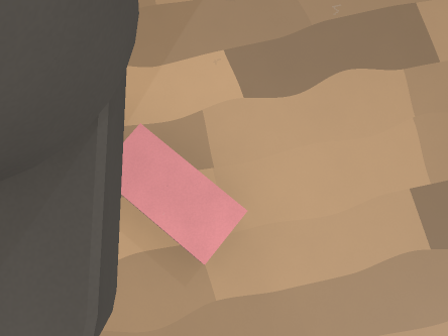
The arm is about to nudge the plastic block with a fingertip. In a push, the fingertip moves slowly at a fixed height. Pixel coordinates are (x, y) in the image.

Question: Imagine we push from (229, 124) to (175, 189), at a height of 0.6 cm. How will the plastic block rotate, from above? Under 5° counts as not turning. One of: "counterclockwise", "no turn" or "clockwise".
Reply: no turn
